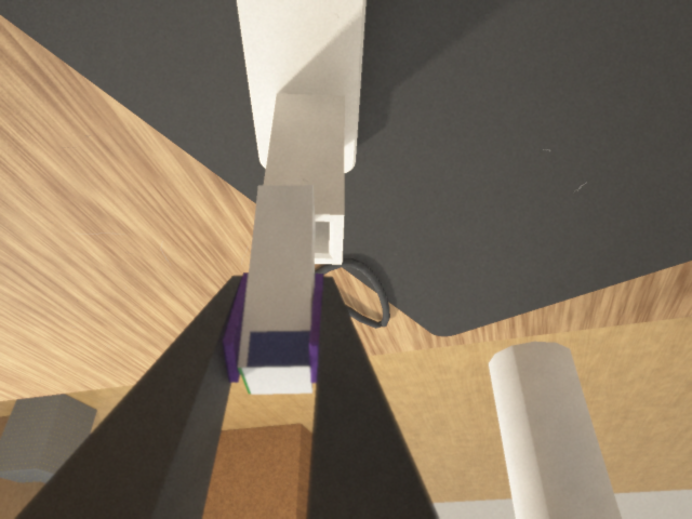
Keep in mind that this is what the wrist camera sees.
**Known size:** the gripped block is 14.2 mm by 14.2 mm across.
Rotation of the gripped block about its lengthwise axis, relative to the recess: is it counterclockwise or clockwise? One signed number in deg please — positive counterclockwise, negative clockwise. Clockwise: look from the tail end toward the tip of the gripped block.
1.0
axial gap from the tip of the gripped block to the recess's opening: 0.4 mm
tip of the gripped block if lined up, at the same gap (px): (303, 241)
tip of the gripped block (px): (287, 203)
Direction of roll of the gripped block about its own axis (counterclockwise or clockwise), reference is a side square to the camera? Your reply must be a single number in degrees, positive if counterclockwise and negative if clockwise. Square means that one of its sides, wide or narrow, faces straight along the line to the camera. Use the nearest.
6.8
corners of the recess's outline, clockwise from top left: (275, 222), (329, 224), (329, 256), (279, 255)
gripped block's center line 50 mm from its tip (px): (277, 379)
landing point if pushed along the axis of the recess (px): (288, 202)
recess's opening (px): (303, 240)
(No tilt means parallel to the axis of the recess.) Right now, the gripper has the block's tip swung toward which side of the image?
Left
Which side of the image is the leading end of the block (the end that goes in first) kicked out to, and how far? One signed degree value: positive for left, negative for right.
1.6°
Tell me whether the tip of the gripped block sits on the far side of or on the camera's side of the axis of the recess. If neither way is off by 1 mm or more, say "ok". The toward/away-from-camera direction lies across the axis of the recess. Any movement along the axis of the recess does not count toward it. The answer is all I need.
camera's side
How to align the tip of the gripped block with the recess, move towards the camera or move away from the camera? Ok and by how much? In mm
away, 16.0 mm
